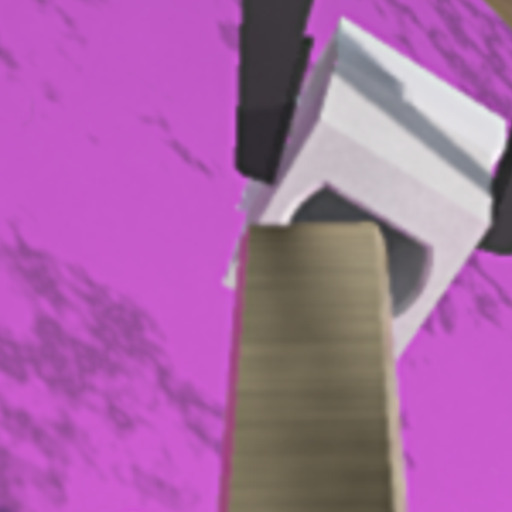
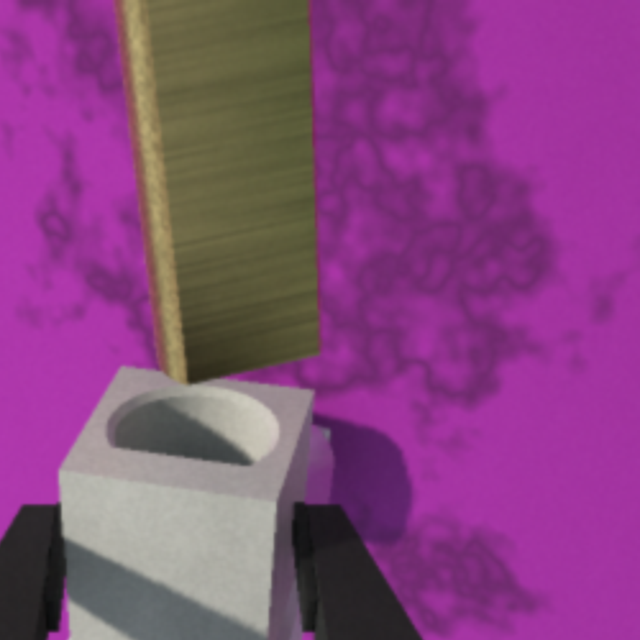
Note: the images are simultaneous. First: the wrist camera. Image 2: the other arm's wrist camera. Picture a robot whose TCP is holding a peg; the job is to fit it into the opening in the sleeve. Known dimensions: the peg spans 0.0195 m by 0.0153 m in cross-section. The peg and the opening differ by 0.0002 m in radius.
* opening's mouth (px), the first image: (353, 254)
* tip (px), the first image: (311, 264)
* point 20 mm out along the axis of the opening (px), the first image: (342, 314)
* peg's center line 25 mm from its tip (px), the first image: (311, 356)
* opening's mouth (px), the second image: (192, 428)
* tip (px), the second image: (238, 350)
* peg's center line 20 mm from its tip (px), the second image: (226, 182)
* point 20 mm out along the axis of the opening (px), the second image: (194, 279)
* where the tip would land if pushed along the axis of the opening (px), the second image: (235, 436)
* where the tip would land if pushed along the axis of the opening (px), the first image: (319, 230)
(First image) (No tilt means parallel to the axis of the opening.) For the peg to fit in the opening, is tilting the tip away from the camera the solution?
Yes
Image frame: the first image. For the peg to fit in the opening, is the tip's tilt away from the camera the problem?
No
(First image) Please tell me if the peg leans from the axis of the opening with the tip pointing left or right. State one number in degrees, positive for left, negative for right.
+6
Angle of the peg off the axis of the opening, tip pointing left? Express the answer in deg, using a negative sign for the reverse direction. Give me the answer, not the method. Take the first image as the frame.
+6
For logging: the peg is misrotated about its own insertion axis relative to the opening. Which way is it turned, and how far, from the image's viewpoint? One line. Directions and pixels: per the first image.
counterclockwise 31 degrees
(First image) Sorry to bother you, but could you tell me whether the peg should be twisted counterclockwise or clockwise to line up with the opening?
Clockwise
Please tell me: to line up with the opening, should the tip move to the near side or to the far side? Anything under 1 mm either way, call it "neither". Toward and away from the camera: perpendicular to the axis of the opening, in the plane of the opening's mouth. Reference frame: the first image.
far side
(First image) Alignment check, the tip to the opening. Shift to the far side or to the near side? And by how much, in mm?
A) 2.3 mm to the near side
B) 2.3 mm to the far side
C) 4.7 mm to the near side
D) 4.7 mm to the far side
B
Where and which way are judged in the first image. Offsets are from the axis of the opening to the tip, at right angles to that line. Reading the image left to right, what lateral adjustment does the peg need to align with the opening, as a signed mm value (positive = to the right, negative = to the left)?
+5.2 mm
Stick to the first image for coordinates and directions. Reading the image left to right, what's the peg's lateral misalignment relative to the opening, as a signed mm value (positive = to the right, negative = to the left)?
-5.2 mm
